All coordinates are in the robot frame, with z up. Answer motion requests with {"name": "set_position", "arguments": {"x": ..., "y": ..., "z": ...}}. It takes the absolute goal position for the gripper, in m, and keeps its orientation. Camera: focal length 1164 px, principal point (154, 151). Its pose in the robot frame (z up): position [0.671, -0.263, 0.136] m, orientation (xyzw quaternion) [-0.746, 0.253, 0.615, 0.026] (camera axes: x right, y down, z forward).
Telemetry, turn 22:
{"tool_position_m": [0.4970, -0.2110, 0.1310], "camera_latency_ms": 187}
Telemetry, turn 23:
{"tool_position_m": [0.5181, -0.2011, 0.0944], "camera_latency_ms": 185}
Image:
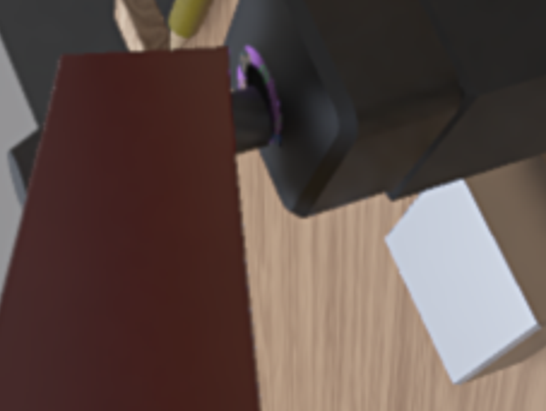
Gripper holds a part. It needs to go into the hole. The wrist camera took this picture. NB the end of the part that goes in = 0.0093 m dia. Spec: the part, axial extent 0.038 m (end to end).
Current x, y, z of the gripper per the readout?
[0.5181, -0.2011, 0.0944]

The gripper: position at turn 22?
[0.4970, -0.2110, 0.1310]

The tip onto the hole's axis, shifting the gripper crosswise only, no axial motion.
{"name": "set_position", "arguments": {"x": 0.5180, "y": -0.1978, "z": 0.0944}}
